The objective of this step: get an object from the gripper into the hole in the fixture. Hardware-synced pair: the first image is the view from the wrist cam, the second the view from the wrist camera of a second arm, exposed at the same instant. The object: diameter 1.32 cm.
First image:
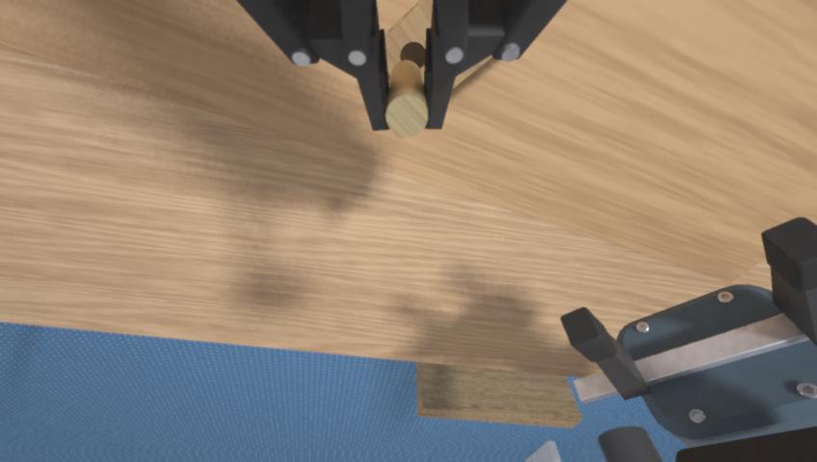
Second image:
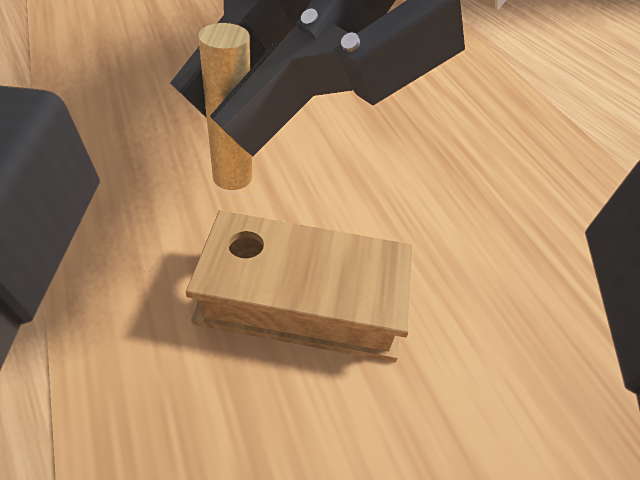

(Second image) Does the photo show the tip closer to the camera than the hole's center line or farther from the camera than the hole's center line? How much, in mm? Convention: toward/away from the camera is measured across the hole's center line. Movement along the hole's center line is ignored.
farther, 2.3 mm
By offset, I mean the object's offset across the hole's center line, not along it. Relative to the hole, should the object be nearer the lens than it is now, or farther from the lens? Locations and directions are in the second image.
Nearer
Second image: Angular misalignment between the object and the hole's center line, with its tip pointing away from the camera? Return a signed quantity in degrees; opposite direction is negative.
0
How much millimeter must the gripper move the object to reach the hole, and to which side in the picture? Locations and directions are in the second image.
3.5 mm to the right
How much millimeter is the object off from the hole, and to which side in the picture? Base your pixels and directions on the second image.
3.5 mm to the left
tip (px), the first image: [406, 76]
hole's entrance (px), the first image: [413, 57]
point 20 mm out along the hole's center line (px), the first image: [414, 65]
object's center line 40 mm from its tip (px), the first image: [406, 106]
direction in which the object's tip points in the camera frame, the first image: [-0.01, -0.62, 0.79]
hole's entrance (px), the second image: [246, 244]
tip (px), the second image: [232, 176]
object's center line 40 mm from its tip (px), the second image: [226, 68]
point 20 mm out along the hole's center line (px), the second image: [244, 208]
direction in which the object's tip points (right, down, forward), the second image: [-0.08, 0.65, 0.76]
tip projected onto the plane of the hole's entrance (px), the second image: [236, 240]
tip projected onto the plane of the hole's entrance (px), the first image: [405, 60]
